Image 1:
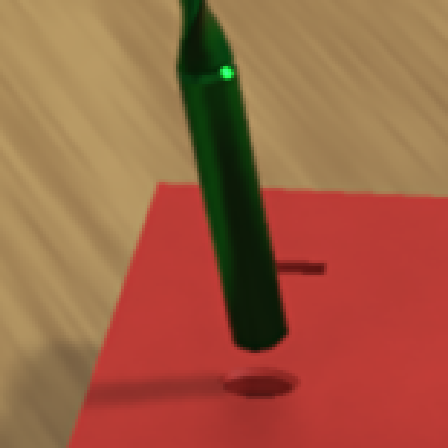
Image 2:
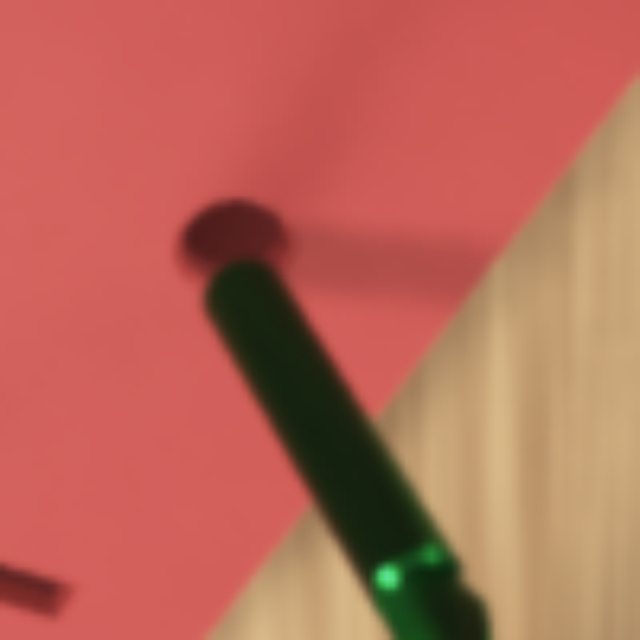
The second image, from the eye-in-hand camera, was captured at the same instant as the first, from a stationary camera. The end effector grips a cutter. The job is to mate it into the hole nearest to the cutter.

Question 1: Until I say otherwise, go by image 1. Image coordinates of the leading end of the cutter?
(261, 340)
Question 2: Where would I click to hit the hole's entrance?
(258, 382)
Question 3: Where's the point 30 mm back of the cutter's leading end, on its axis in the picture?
(195, 14)
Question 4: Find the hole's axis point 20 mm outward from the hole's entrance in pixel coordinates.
(264, 156)
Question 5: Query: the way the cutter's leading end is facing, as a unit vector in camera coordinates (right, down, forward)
[0.10, 0.87, 0.48]
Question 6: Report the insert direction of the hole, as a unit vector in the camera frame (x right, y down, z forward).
[-0.07, 0.94, 0.33]
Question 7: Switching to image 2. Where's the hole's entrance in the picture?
(235, 248)
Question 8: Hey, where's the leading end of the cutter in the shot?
(240, 290)
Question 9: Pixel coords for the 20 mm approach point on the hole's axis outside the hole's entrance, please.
(277, 495)
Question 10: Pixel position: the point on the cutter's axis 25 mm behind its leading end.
(417, 585)
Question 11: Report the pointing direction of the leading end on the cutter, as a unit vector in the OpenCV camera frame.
[-0.43, -0.68, 0.60]
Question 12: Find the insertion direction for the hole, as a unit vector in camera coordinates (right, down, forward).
[-0.20, -0.75, 0.64]
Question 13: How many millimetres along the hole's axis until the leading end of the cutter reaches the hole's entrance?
3.8 mm
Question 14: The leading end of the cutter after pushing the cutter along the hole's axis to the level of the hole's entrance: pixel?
(233, 247)
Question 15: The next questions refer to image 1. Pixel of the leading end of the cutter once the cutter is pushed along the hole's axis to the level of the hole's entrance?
(260, 382)
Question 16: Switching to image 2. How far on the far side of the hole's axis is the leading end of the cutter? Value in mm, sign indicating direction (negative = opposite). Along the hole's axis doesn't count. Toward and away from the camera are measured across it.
-0.1
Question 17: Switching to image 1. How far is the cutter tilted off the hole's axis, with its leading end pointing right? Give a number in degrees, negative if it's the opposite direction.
+11
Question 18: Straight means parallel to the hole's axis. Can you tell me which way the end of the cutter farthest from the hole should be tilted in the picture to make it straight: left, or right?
Right
